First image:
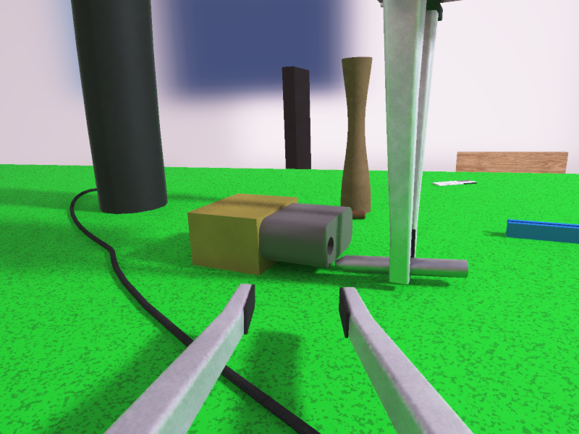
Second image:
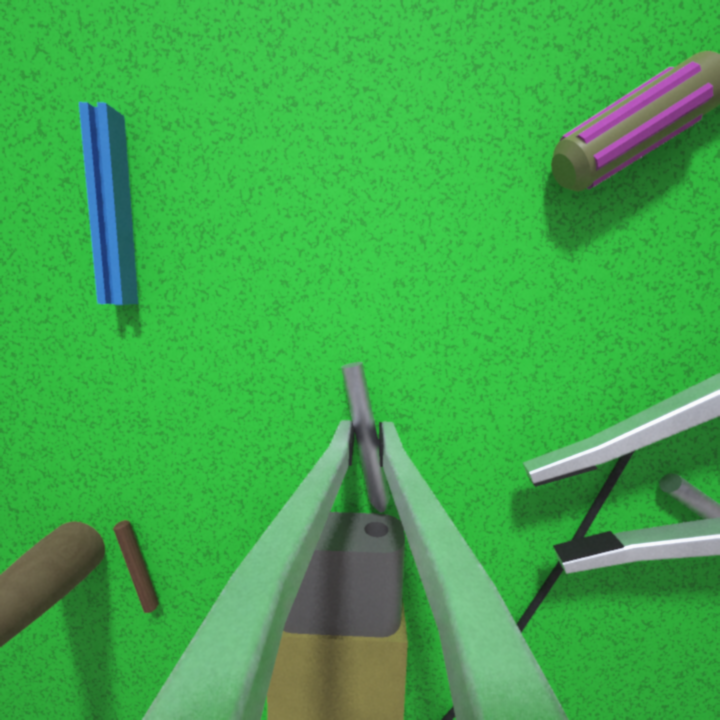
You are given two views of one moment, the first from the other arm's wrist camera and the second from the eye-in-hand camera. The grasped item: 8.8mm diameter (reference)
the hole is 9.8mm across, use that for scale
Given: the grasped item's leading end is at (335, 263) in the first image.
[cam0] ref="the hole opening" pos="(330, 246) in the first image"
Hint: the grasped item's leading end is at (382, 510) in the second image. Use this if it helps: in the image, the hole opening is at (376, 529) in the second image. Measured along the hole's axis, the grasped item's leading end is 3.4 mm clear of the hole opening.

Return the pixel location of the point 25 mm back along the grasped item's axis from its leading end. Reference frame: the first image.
(384, 265)

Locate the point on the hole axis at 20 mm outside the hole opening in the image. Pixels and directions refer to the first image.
(368, 250)

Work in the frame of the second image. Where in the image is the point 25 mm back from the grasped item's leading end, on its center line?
(370, 455)

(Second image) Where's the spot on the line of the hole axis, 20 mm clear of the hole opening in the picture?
(377, 483)

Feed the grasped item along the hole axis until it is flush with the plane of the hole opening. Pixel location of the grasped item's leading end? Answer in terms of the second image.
(381, 517)

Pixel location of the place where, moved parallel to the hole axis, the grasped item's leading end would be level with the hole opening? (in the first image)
(329, 262)

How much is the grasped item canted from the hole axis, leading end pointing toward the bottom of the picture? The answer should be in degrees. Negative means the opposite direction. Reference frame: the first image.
5

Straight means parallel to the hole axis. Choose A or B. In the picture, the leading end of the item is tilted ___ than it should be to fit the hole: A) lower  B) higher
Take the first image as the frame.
A

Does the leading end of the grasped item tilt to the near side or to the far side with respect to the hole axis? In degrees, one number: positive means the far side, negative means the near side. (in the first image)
-12

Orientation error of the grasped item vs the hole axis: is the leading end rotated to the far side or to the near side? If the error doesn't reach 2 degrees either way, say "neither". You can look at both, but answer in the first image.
near side

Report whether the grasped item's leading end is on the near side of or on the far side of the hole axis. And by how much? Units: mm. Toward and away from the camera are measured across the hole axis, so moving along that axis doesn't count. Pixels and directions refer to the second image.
far side, 8.2 mm
